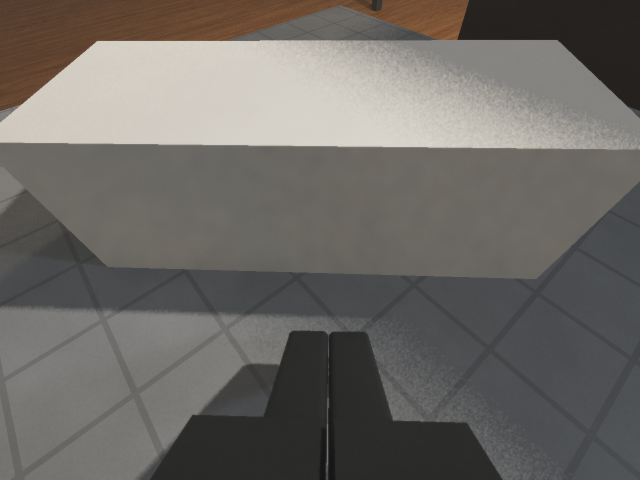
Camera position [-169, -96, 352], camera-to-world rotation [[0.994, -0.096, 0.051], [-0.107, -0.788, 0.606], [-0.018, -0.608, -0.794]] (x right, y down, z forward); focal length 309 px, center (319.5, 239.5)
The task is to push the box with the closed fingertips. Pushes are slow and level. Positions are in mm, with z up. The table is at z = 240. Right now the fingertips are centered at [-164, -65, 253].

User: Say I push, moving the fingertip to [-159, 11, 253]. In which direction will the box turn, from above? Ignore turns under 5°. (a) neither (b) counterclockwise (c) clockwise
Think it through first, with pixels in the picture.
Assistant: The push goes from [328, 349] to [319, 186].
In the picture, it goes mostly up.
The center of mass is at [317, 160]. Projected to the push's height, it's at [318, 194].
The push's line passes through the center of mass.
Pushing up, through the center of mass, slides it with almost no turn.
Answer: a

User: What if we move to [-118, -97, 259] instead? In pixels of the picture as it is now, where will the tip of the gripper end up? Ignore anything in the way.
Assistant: [529, 450]

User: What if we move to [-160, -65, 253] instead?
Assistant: [342, 347]

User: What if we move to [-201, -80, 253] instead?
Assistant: [206, 420]

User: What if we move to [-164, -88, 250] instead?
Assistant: [338, 436]
